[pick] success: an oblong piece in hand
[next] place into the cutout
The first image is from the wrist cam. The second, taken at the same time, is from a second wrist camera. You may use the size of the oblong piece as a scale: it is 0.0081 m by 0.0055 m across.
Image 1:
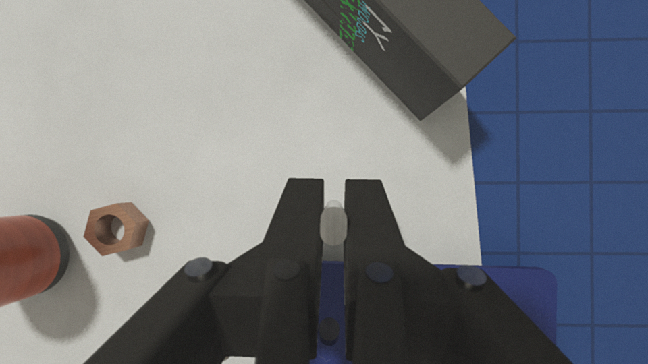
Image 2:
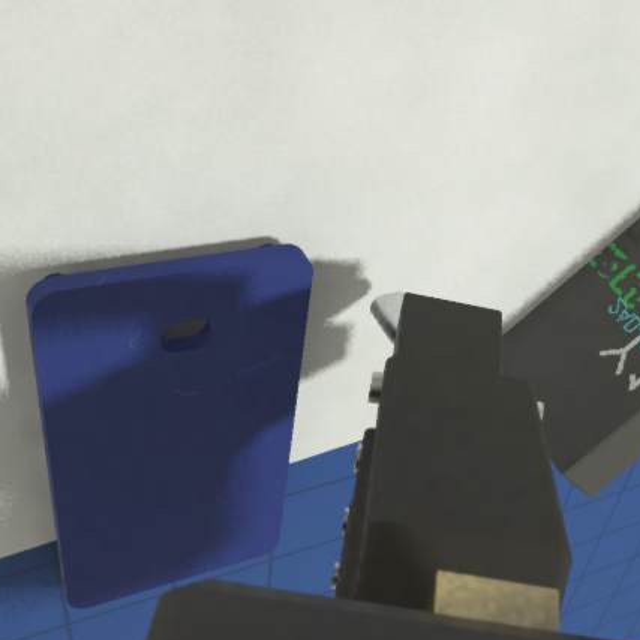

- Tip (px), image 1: (333, 211)
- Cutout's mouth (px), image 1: (329, 331)
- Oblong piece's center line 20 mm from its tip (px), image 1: (333, 217)
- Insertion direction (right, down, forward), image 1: [0.04, 0.01, 1.00]
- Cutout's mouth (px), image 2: (187, 336)
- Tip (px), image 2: (389, 303)
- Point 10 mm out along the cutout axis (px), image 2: (207, 375)
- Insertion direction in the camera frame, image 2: [-0.49, -0.70, 0.53]
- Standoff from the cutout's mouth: 0.1 mm
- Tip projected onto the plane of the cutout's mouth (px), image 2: (388, 303)
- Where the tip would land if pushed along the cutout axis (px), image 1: (333, 211)

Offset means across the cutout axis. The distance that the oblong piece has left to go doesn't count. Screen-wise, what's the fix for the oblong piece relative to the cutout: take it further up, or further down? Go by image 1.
Take it further down on the screen.

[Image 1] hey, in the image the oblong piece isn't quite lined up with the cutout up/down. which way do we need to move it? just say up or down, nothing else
down

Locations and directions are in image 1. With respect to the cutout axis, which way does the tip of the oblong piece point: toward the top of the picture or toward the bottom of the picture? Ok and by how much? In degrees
0°

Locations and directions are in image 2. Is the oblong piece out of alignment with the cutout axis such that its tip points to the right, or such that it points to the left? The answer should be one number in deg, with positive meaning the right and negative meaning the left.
0

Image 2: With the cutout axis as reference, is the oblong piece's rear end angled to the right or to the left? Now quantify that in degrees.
0°

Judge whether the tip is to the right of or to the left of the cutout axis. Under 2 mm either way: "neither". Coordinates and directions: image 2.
Right

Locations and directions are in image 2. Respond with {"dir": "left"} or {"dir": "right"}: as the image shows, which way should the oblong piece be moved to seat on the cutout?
{"dir": "left"}
